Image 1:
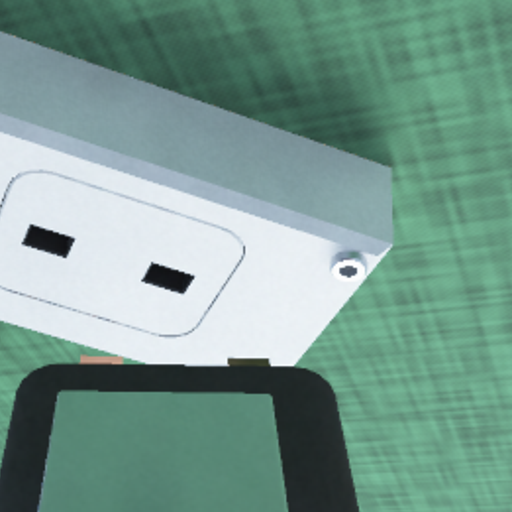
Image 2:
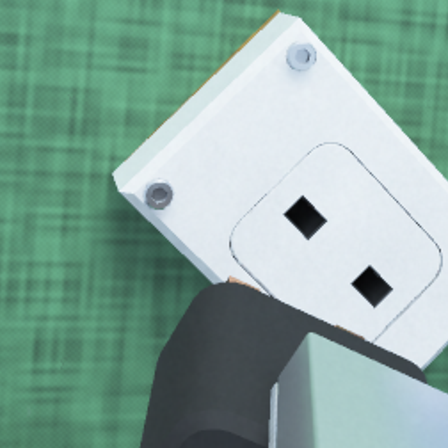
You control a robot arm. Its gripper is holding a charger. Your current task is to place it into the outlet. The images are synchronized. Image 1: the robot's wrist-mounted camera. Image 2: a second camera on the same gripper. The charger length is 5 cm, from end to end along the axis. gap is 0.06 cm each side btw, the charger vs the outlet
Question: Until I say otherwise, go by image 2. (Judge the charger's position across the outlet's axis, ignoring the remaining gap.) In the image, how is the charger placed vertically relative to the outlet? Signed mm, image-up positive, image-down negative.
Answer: -2.2 mm
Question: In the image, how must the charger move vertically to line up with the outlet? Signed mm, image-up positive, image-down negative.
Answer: +2.2 mm
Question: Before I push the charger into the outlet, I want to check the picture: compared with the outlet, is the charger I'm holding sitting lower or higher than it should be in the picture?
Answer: lower
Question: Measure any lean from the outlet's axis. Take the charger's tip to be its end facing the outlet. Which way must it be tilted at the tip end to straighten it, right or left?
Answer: left
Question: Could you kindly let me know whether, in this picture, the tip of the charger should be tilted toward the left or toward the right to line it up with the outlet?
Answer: The tip should be tilted toward the left.
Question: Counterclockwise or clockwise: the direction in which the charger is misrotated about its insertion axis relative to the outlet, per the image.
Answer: counterclockwise
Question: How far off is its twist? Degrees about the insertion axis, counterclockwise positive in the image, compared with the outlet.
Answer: +21
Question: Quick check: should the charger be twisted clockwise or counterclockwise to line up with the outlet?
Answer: clockwise
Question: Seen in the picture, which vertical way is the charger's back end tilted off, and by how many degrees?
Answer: Down, 16°
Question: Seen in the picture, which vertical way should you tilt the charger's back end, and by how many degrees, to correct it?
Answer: Up, 16°
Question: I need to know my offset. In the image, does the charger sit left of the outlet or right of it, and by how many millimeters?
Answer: Left of it, 17.0 mm
